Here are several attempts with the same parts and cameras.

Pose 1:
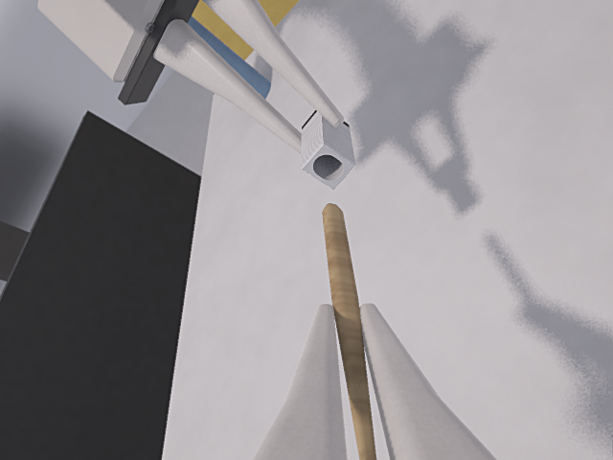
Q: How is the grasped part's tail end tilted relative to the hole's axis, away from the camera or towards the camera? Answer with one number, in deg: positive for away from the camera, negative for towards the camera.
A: -0.3

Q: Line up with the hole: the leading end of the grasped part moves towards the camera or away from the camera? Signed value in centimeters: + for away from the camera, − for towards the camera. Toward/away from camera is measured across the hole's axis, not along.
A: 0.0

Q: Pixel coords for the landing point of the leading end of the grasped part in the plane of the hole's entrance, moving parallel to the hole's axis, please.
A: (328, 167)

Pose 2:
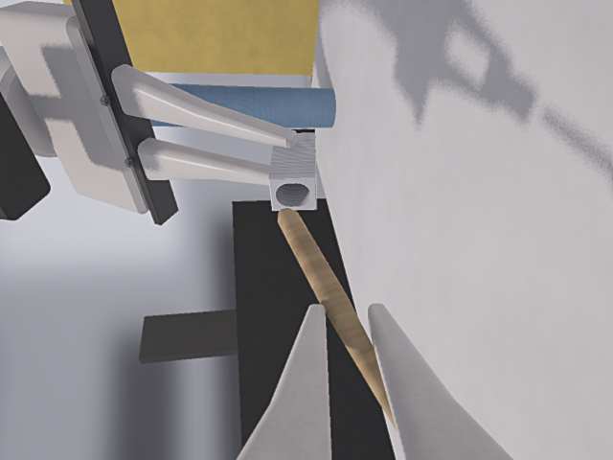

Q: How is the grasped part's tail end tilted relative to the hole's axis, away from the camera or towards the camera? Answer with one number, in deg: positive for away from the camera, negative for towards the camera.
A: -3.1

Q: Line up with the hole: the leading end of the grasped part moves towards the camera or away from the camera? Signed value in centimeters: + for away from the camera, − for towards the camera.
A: 0.1

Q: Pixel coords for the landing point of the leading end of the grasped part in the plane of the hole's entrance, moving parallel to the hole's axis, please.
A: (286, 193)

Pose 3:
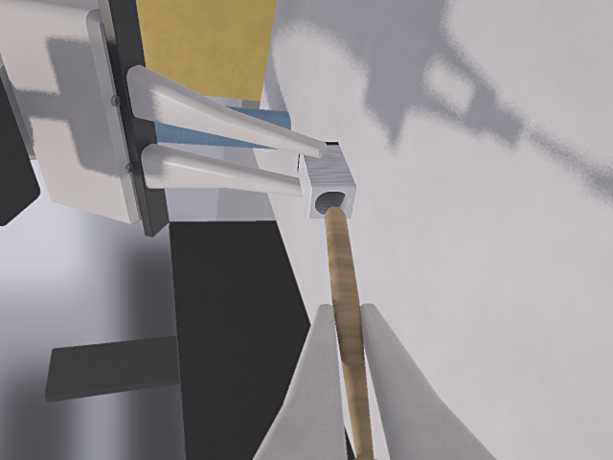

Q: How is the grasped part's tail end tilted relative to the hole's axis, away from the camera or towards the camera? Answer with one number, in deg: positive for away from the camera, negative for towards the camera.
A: -2.0

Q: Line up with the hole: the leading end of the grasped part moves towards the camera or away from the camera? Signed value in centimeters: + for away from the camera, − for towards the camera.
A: 0.3

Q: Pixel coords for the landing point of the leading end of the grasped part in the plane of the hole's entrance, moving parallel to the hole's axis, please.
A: (330, 197)

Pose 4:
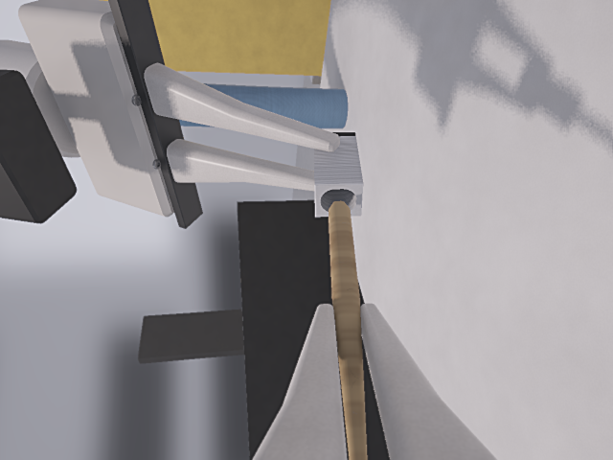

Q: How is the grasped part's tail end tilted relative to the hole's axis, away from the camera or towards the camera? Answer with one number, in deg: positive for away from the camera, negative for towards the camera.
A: 0.0

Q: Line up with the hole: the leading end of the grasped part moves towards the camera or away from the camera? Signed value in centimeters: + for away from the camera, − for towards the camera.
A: 0.0

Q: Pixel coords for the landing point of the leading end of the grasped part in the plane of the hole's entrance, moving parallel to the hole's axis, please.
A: (338, 201)

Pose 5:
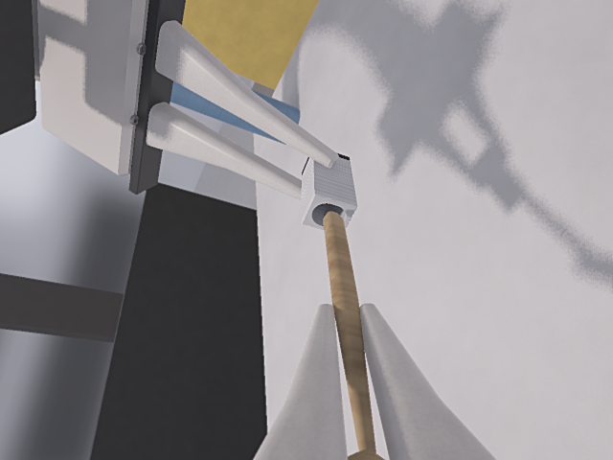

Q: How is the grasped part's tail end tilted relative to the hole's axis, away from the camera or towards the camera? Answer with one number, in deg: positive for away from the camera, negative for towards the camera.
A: -3.9

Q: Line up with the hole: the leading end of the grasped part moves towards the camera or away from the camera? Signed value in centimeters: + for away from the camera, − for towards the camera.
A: 0.3

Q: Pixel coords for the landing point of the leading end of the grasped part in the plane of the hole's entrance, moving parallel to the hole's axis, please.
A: (332, 209)

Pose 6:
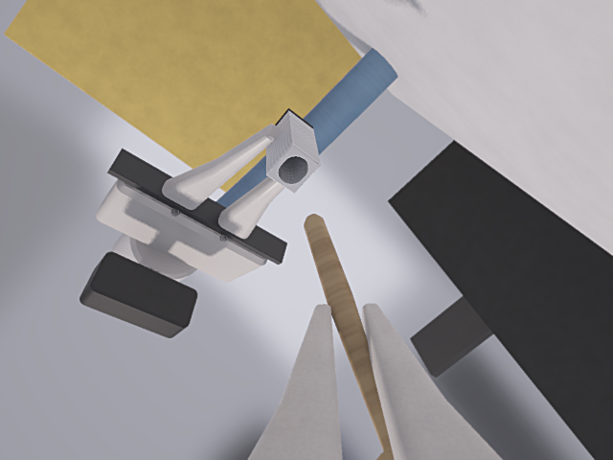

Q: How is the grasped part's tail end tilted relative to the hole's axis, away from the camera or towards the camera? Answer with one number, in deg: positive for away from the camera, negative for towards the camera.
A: -3.2

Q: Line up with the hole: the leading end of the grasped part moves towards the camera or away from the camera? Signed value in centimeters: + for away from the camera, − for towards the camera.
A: -0.6

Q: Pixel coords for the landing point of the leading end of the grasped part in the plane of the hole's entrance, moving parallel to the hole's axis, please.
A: (306, 180)

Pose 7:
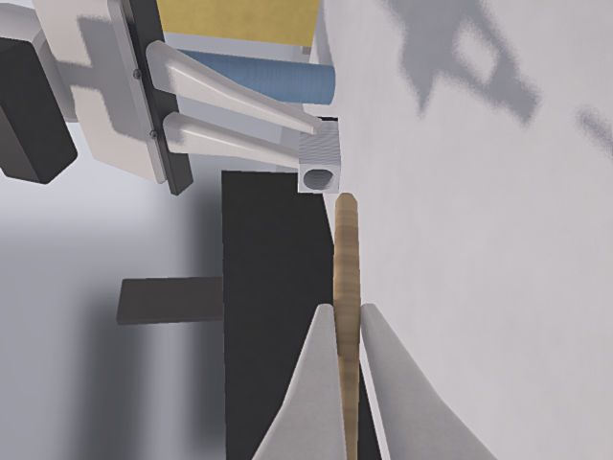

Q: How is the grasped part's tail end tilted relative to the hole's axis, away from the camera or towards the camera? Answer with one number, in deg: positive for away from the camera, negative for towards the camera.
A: 1.1

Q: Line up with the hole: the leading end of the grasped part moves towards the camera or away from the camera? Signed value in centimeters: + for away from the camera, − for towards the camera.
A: 1.2

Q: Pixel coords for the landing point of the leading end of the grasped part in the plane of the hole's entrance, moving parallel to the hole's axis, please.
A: (342, 155)
